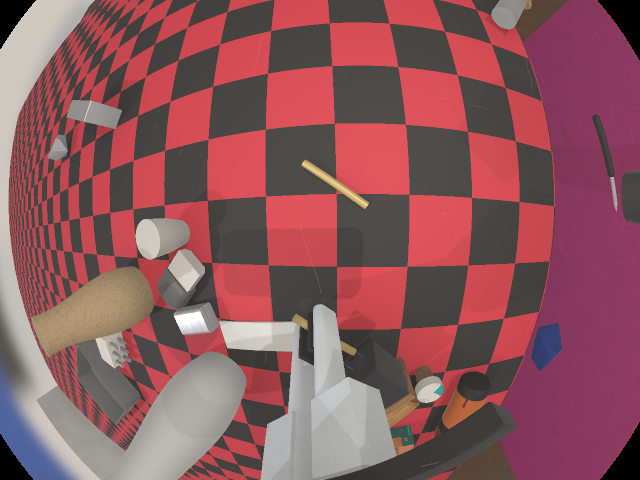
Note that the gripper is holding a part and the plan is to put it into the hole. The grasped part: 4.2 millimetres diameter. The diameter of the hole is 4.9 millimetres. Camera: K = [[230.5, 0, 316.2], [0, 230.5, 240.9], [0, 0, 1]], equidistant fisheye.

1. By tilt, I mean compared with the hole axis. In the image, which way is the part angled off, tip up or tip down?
Tip up
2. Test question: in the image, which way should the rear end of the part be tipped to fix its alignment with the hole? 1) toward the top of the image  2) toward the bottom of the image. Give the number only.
1
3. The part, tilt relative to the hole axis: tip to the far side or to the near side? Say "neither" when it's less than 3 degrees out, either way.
Far side
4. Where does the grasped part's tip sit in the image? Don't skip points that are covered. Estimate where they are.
(353, 352)
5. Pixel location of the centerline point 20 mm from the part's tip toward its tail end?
(326, 336)
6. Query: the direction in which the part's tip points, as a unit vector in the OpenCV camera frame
[0.77, 0.60, 0.23]
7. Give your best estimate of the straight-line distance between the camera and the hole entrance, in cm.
13.4 cm
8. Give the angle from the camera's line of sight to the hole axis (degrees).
64.3
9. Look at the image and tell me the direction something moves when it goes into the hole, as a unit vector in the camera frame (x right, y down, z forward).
[0.74, 0.67, 0.00]
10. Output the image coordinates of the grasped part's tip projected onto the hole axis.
(349, 356)
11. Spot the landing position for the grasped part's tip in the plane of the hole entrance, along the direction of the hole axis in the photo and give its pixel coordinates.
(355, 353)
